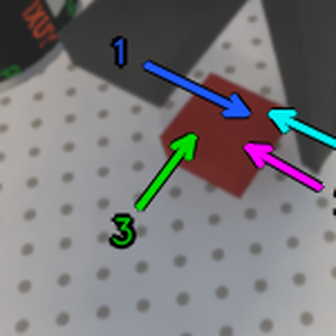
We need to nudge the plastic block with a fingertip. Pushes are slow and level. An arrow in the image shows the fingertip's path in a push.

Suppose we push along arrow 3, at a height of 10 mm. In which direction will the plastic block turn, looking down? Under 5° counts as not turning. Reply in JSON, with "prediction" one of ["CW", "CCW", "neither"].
{"prediction": "CW"}
